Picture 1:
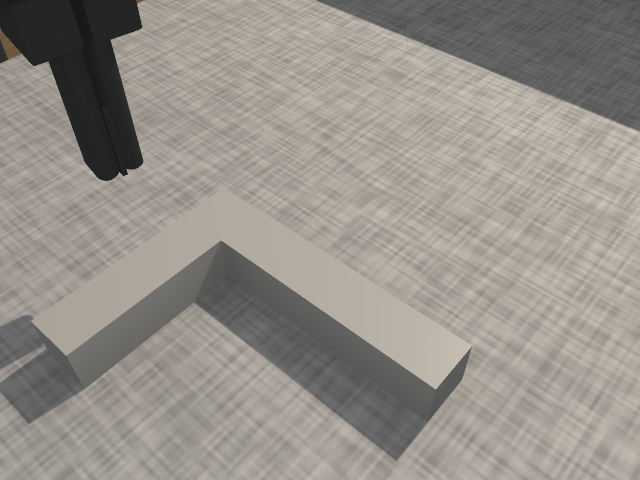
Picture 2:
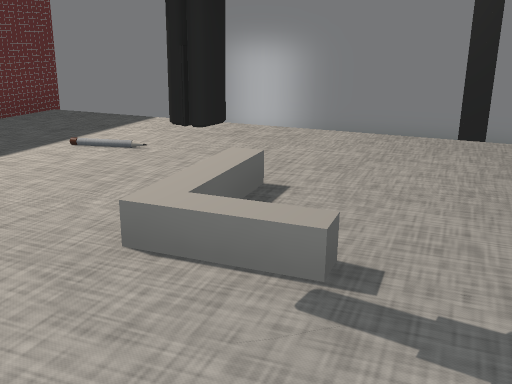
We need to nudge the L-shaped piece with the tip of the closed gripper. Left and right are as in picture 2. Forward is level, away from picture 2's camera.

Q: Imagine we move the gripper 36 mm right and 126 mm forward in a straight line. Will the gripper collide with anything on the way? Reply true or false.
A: false
